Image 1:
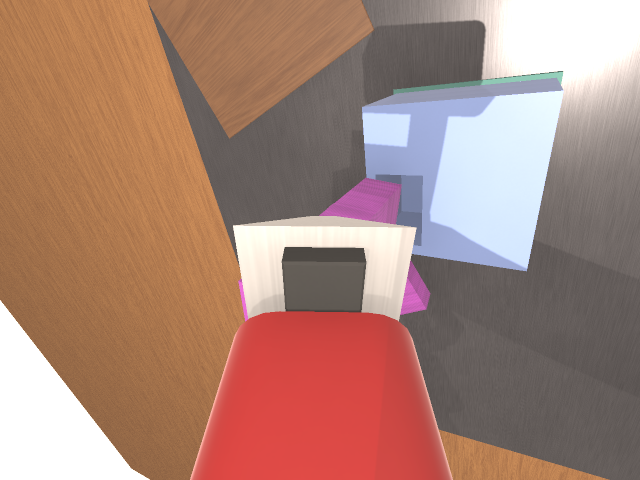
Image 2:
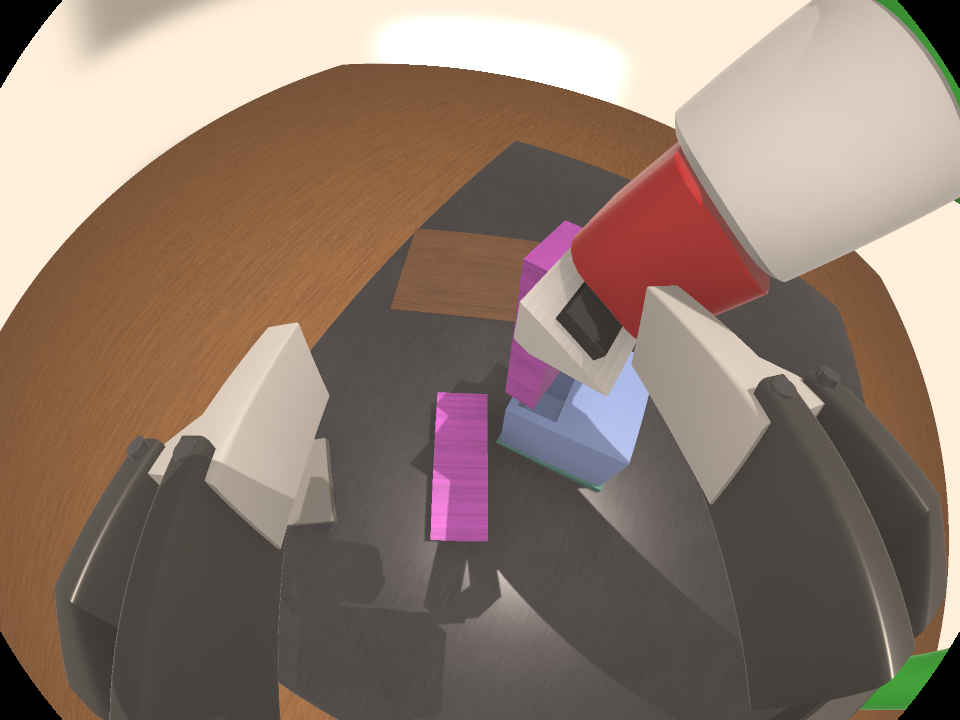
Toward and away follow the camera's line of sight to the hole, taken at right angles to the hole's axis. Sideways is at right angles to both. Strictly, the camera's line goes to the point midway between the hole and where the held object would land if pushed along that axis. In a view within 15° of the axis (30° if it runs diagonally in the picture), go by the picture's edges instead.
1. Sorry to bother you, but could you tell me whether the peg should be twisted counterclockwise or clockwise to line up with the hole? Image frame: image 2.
Counterclockwise
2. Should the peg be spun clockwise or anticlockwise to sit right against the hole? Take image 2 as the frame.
anticlockwise
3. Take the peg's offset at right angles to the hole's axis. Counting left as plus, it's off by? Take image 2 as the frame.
10.0 mm
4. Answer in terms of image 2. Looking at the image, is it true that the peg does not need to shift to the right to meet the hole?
No
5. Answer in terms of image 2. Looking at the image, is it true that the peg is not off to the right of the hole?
Yes
